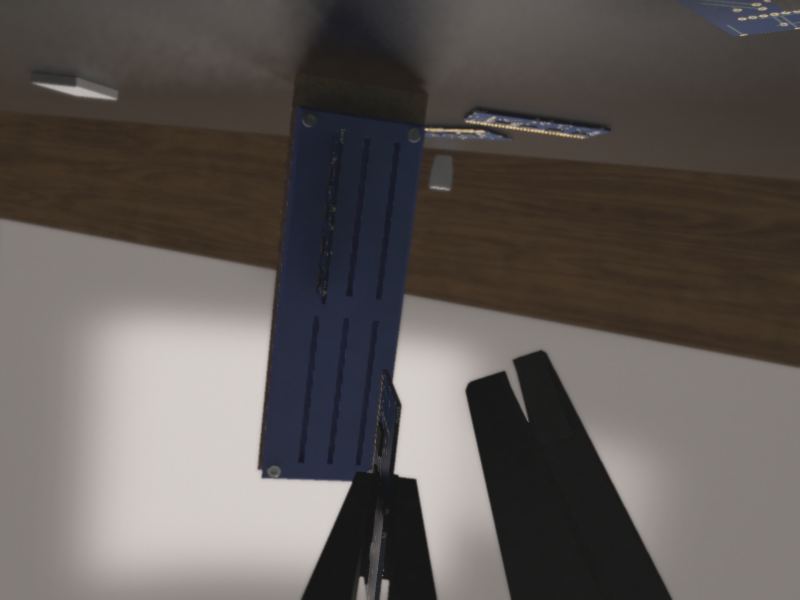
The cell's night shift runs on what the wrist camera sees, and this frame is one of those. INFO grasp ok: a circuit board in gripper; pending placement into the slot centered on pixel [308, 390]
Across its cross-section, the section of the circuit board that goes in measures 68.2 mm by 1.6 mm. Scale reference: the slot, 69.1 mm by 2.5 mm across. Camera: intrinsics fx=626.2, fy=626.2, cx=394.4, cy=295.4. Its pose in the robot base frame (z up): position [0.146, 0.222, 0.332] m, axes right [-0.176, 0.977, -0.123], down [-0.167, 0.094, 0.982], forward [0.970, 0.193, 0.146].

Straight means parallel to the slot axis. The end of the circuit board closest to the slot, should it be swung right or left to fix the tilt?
It should be swung left.
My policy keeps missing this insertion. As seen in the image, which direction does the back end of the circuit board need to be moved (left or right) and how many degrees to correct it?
Right, 3 degrees
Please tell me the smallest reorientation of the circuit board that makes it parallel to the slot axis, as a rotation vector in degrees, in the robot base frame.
[0, 0, -3]
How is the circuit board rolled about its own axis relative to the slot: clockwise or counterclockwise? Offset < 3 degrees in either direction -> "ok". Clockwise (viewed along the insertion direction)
ok
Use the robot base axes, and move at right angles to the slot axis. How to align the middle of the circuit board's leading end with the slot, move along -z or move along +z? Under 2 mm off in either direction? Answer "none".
none
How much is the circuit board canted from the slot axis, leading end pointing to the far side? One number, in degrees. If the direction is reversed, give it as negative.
+1
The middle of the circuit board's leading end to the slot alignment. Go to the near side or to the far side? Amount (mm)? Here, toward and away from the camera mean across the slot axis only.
Near side, 5.5 mm
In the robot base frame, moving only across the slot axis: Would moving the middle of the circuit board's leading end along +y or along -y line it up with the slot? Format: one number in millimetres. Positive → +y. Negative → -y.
-18.4
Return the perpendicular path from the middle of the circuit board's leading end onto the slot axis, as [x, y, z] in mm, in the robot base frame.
[0.0, -18.4, 0.4]
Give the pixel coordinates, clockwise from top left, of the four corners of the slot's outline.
(313, 316), (319, 317), (303, 461), (298, 461)
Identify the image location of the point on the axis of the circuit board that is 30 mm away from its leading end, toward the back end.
(384, 513)
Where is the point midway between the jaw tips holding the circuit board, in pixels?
(384, 491)
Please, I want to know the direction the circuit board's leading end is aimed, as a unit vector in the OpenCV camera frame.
[-0.12, -0.16, 0.98]
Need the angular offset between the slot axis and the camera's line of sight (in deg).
18 degrees
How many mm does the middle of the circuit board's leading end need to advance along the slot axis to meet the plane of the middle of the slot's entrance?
79.6 mm
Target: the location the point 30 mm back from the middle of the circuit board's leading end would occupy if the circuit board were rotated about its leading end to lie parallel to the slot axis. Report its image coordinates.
(389, 513)
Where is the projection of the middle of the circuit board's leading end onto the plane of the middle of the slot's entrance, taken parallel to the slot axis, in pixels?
(349, 392)
